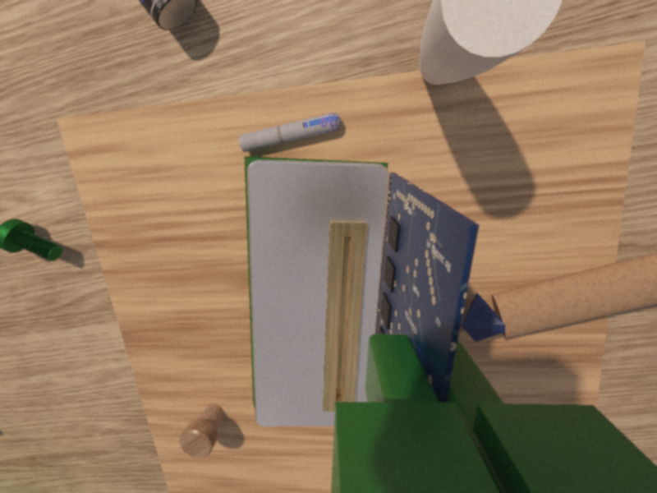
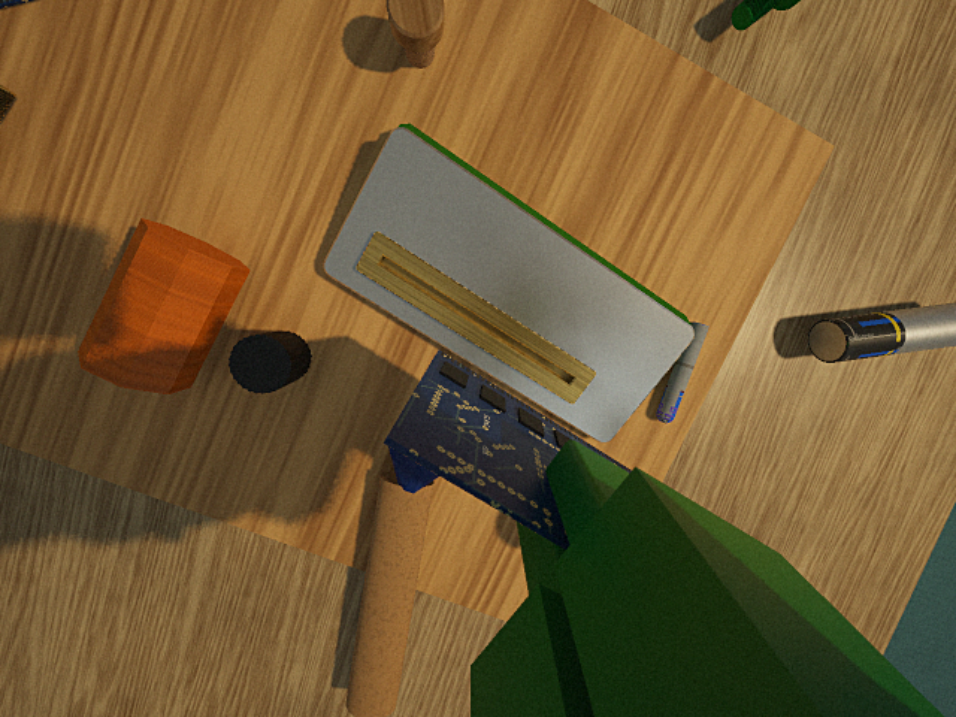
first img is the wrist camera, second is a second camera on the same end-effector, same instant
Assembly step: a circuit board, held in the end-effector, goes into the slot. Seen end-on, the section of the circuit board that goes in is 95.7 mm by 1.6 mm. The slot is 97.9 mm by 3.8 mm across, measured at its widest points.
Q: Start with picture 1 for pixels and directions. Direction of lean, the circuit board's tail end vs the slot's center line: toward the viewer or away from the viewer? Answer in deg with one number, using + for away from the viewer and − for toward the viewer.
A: 2
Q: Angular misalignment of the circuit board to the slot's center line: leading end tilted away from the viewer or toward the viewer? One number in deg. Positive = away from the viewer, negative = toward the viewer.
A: -2
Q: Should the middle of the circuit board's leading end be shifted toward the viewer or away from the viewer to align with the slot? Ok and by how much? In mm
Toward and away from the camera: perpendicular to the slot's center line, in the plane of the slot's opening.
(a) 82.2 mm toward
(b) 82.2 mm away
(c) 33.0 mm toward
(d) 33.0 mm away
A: d
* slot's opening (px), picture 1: (343, 325)
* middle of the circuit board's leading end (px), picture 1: (380, 295)
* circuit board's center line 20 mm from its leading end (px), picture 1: (392, 323)
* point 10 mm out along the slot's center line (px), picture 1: (344, 336)
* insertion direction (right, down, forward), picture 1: [-0.04, -0.31, 0.95]
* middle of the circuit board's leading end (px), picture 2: (553, 423)
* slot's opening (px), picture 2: (480, 323)
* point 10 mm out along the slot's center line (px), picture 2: (479, 327)
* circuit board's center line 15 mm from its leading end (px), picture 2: (559, 443)
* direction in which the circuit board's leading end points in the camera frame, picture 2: [0.05, -0.28, 0.96]
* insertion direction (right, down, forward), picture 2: [0.01, -0.28, 0.96]
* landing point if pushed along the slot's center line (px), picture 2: (538, 384)
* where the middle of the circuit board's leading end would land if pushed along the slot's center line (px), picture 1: (365, 260)
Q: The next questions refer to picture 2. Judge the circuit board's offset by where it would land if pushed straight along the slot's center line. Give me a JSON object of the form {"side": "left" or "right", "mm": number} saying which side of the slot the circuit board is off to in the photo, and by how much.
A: {"side": "right", "mm": 18.7}
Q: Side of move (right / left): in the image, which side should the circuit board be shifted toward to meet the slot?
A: Left
